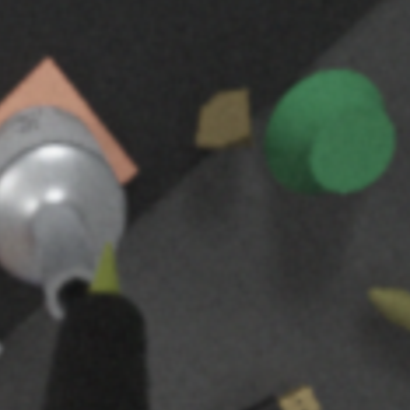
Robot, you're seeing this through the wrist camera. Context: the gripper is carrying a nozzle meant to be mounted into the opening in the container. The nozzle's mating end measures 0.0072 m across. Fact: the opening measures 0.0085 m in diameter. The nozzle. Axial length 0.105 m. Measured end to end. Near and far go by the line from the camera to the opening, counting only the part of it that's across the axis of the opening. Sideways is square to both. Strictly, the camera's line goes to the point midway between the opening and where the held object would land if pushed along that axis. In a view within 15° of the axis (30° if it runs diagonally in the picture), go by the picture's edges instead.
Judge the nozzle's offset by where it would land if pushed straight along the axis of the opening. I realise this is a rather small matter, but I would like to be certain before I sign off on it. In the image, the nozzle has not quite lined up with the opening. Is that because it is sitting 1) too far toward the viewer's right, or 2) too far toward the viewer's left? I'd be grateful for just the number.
1
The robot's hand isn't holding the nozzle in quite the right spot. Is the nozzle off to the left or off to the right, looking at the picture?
It's off to the right.
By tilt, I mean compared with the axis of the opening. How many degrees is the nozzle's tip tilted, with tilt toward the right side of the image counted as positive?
7°
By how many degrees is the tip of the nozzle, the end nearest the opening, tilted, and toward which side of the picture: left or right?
7° to the right
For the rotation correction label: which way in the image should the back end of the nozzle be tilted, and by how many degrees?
Right, 7°
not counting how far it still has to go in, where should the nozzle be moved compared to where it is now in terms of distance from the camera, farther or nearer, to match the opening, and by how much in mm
farther, 9.1 mm
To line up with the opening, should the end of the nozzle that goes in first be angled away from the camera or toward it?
toward
